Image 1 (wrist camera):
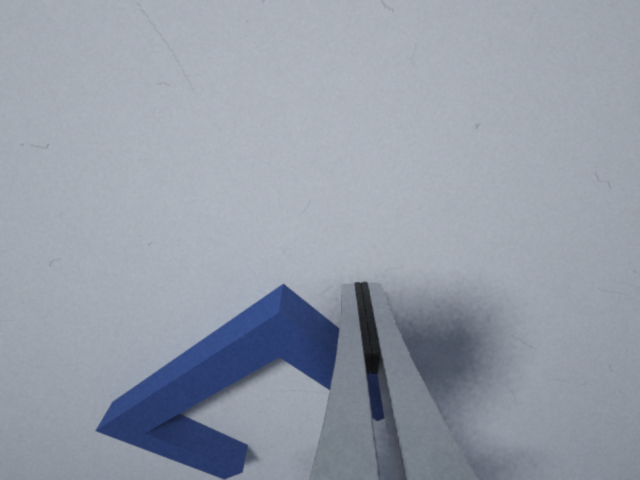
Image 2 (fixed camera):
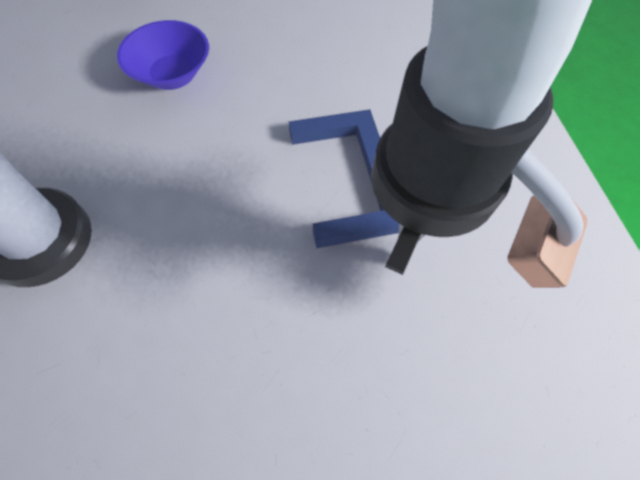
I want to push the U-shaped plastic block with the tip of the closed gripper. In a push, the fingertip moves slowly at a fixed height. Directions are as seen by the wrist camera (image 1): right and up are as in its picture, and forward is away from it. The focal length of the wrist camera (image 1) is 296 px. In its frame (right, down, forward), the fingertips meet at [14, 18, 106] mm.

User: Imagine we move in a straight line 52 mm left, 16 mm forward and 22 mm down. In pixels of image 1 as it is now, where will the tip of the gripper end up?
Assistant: [229, 338]

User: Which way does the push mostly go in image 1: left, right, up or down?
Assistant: left

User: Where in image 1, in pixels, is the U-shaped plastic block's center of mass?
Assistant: [227, 395]

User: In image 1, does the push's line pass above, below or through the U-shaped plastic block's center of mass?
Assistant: Above it

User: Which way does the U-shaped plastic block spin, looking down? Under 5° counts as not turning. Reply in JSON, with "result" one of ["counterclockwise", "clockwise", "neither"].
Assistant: {"result": "counterclockwise"}

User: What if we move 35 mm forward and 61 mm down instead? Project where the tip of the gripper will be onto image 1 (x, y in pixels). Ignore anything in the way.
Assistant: [350, 407]
